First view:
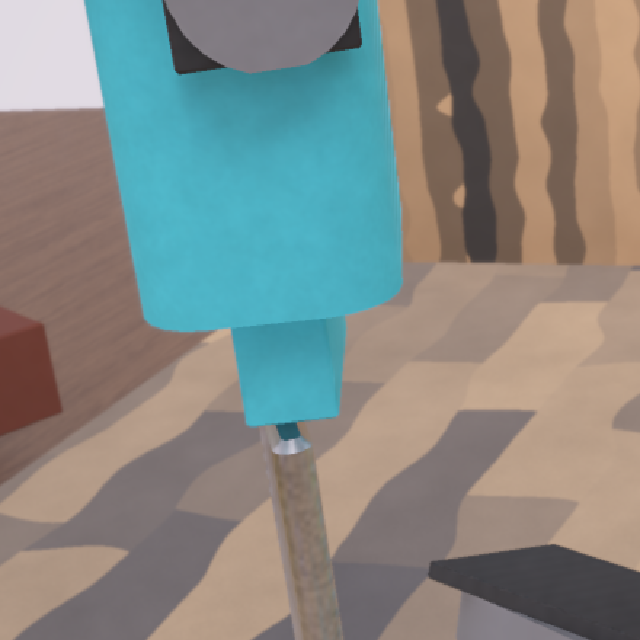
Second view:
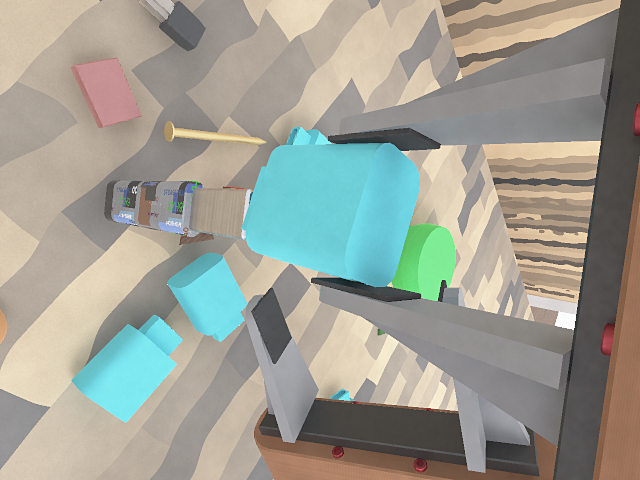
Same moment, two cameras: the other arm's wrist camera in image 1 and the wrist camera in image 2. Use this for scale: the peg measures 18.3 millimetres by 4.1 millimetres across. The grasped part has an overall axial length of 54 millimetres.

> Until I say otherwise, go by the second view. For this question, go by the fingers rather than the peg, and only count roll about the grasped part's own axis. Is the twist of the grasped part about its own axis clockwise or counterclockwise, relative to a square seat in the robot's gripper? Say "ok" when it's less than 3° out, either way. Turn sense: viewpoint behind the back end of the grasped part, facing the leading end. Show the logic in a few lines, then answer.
Across its leading end, its midline runs from (250, 232) to (270, 171)
Square in the fingers, that would run from (256, 234) to (265, 169)
So it's rolled about 13° clockwise
Answer: clockwise

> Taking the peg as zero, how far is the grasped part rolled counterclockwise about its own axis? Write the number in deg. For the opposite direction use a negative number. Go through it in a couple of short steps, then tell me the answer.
Across its leading end, its midline runs from (250, 232) to (270, 171)
Matched to the peg, that would run from (256, 234) to (265, 169)
So it's rolled about 13° clockwise
Answer: -13

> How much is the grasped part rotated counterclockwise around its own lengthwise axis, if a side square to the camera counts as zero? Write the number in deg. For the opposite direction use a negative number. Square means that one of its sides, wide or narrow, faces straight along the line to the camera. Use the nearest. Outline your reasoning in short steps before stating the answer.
Across its leading end, its midline runs from (250, 232) to (270, 171)
Square to the camera, that would run from (257, 234) to (264, 168)
So it's rolled about 14° clockwise
Answer: -14

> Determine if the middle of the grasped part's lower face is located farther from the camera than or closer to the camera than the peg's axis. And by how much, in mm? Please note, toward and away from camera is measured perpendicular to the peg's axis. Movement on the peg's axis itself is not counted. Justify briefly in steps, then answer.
The second view: leading end at (260, 201), peg at (250, 214)
The first view: leading end at (300, 374), peg at (280, 409)
Let g be the gap along the axis, d the offset away from the second view's camera, and s the offset downward in the second view
s ≈ -5.0 mm
In the second view it looks 3.3 mm out along the axis: 0.6 g + 0.8 d + 0.02 s = 3.3
In the first view it looks 3.3 mm out along the axis: 0.92 g + 0.05 d - 0.38 s = 3.3
Solving: g = 1.3 mm, d = 3.2 mm
Answer: farther, 3.2 mm

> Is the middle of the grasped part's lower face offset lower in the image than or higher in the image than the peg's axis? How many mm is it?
higher, 5.0 mm

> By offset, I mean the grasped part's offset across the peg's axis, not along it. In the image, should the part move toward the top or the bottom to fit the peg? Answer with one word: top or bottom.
bottom

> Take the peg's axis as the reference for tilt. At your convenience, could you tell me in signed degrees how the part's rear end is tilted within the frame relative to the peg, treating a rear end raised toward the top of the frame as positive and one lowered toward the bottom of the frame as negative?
-2°
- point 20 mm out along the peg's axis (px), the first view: (250, 225)
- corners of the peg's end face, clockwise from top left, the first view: (261, 383), (279, 380), (302, 437), (281, 441)
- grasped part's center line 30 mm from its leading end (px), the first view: (259, 102)
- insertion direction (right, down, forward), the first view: [0.10, 0.94, 0.31]
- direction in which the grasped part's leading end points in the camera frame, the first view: [0.09, 0.93, 0.35]
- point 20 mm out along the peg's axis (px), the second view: (287, 218)
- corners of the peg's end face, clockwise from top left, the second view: (250, 191), (255, 192), (249, 237), (245, 237)
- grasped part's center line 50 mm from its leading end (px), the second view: (373, 216)
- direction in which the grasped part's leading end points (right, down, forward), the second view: [-0.72, -0.15, 0.68]
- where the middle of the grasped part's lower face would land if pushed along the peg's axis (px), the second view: (258, 201)
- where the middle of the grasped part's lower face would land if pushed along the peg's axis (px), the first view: (302, 385)

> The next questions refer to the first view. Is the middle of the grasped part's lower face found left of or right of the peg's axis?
right
